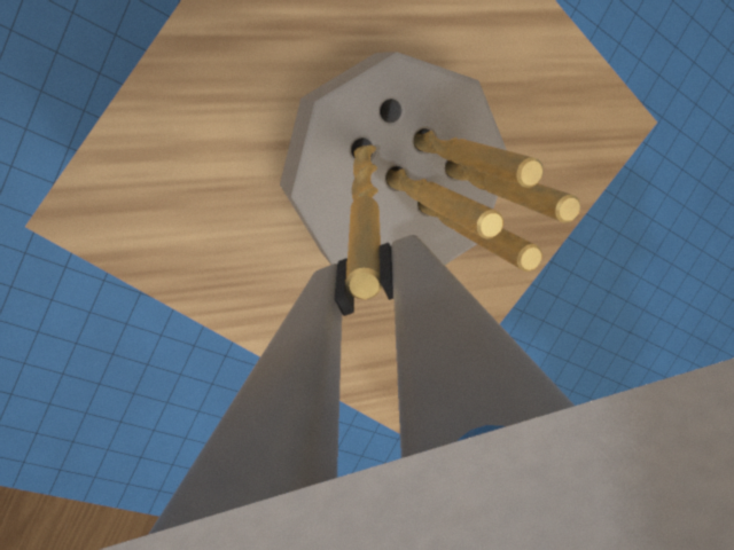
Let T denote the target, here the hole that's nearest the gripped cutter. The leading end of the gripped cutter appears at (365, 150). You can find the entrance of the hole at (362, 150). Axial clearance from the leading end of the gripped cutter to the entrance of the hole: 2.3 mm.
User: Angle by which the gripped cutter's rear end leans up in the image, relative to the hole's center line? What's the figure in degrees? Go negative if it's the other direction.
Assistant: -16.2
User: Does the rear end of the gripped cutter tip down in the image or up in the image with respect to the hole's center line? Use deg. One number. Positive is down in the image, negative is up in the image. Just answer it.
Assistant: 16.2
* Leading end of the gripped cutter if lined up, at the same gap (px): (365, 151)
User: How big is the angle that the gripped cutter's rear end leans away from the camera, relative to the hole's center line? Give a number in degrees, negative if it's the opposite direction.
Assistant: -12.5
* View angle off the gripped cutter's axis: 17.7°
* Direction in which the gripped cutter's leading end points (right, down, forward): [0.00, -0.49, 0.87]
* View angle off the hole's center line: 19.4°
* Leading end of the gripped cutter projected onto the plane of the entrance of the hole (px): (362, 149)
